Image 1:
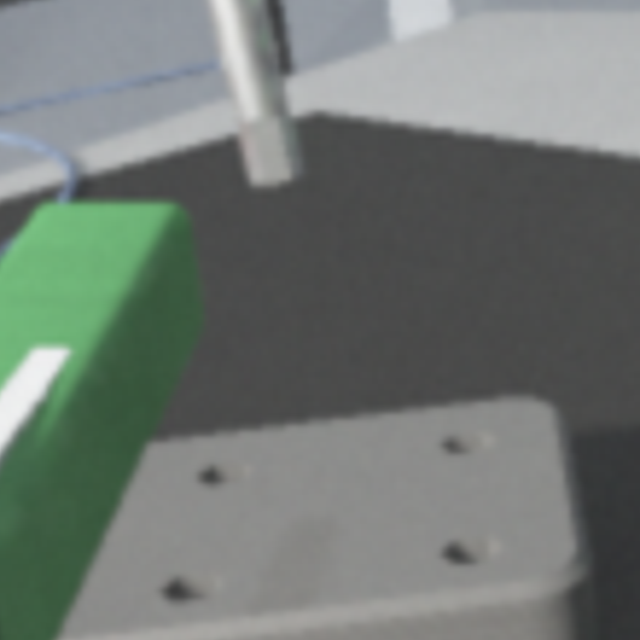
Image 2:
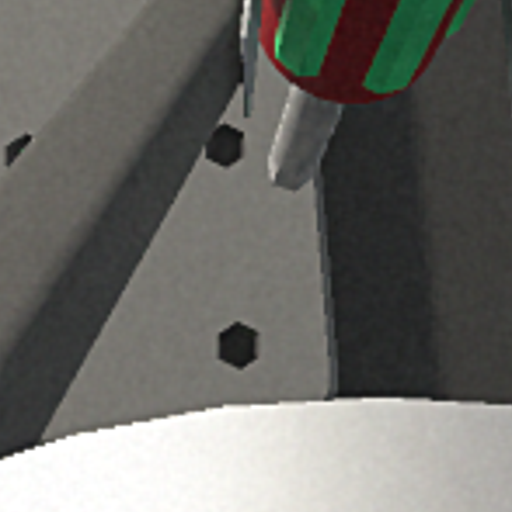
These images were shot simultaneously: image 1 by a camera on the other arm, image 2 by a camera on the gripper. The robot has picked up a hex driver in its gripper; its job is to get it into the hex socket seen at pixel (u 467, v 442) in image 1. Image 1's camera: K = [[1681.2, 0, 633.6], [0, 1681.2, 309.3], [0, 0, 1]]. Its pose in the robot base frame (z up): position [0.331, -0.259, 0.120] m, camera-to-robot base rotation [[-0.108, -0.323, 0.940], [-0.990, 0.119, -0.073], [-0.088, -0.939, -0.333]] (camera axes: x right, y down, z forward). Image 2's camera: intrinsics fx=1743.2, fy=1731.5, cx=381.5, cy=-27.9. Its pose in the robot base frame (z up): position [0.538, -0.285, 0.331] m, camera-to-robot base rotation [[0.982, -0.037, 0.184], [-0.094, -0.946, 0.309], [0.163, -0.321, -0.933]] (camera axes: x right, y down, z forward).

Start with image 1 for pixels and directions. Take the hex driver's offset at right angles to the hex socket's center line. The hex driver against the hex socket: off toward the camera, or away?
away

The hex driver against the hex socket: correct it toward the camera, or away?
toward the camera

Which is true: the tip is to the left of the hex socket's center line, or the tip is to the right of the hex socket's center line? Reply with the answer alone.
Left

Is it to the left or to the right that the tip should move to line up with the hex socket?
Right

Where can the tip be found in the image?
[278, 179]

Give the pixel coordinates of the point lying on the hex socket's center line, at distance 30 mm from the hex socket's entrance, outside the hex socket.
[442, 255]

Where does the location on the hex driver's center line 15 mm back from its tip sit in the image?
[254, 79]

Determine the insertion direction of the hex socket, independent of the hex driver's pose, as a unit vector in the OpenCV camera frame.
[0.09, 0.94, 0.33]

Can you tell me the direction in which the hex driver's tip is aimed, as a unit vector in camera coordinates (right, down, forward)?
[0.16, 0.93, 0.34]

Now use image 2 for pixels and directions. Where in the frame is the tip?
[290, 169]

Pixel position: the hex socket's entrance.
[238, 345]

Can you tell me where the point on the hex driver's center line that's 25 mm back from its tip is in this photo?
[308, 121]

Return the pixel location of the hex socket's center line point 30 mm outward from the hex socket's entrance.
[254, 323]

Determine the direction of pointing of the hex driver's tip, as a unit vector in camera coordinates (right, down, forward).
[-0.16, 0.39, 0.91]

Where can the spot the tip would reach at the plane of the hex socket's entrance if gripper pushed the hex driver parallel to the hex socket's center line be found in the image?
[263, 219]

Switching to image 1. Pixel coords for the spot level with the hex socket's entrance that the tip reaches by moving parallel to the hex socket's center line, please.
[322, 445]

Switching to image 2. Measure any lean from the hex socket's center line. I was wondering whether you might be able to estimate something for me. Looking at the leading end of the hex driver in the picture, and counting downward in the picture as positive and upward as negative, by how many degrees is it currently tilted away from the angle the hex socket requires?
+4°

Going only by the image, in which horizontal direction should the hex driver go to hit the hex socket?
Leftward

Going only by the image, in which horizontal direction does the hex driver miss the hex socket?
Rightward
